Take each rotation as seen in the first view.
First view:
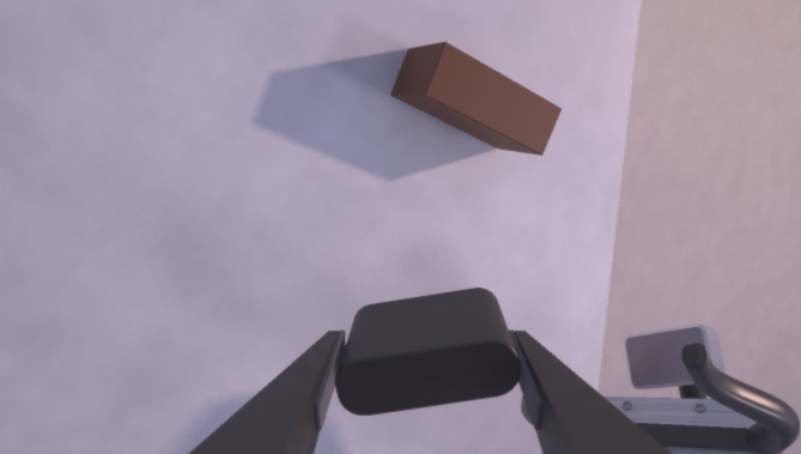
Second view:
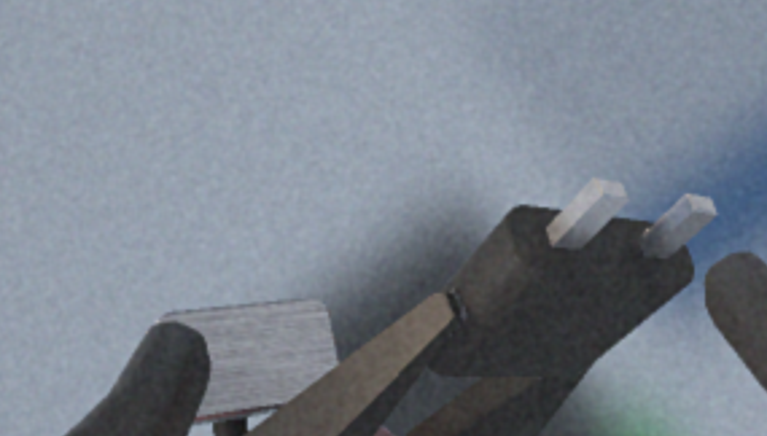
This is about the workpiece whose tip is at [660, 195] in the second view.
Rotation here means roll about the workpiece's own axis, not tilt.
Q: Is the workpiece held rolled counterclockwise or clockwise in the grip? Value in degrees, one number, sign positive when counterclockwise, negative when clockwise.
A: 9.4
